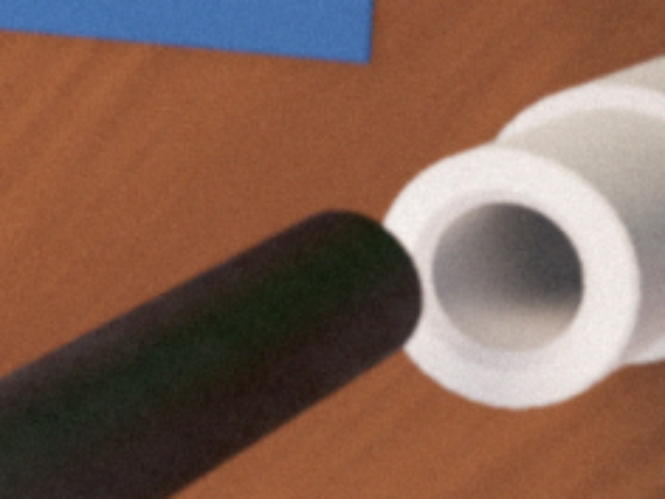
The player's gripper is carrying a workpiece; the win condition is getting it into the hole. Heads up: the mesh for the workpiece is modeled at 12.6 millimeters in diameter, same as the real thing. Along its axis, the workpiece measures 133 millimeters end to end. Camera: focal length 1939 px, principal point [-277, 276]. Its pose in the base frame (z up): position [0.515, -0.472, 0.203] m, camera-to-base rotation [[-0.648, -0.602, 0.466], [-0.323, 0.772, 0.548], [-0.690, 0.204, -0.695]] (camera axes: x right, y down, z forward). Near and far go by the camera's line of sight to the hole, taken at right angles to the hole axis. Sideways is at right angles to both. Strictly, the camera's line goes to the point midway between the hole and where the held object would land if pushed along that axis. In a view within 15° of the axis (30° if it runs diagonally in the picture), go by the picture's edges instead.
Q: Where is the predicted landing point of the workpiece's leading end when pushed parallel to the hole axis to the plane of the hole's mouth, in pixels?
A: [435, 247]

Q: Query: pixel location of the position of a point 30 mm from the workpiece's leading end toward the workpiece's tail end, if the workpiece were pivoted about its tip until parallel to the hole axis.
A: [141, 378]

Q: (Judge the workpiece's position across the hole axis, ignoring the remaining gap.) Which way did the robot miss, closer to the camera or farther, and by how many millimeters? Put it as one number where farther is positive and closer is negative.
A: +3.6 mm

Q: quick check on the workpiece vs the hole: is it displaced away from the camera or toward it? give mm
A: away from the camera, 3.6 mm

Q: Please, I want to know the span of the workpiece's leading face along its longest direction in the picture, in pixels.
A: 163 px

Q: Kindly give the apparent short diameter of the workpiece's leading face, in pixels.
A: 135 px

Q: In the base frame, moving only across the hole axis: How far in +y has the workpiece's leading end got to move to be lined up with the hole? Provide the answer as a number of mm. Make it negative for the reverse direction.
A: -1.0

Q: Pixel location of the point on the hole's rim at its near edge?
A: [569, 248]

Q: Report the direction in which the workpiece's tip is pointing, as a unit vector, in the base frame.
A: [0.01, -0.11, -0.99]

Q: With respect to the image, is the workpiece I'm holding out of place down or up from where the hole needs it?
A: up

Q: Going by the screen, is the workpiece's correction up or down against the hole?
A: The correction is down on the screen.

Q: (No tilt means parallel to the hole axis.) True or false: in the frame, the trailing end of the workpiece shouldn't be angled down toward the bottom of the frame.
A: True

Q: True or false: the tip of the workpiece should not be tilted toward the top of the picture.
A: True

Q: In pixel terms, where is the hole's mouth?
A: [499, 280]

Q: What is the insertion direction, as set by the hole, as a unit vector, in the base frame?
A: [0.00, 0.00, -1.00]

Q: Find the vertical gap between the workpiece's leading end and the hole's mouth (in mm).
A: 15.6 mm

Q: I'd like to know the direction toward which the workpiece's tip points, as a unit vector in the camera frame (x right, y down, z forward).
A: [0.72, -0.29, 0.63]

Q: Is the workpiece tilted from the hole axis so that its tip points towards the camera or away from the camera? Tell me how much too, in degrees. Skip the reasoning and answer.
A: towards, 5°

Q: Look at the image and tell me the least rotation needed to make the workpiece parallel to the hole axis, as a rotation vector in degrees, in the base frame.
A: [6, 0, 0]

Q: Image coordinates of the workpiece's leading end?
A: [348, 286]
